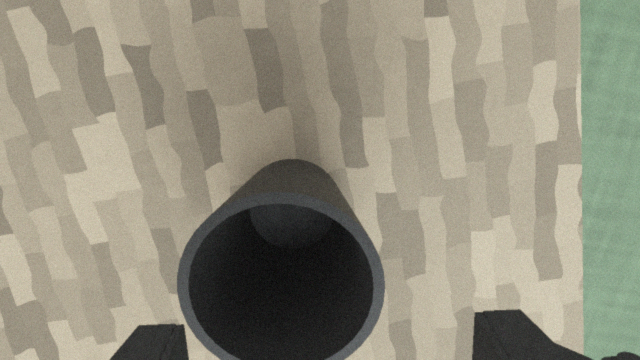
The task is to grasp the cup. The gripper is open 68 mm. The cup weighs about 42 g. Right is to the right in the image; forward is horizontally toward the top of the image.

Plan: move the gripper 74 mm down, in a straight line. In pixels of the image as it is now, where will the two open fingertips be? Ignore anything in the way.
(236, 232) and (414, 224)

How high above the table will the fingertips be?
33 mm

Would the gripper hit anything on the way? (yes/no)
yes

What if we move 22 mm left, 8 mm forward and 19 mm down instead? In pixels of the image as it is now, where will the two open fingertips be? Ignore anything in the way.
(123, 285) and (374, 274)
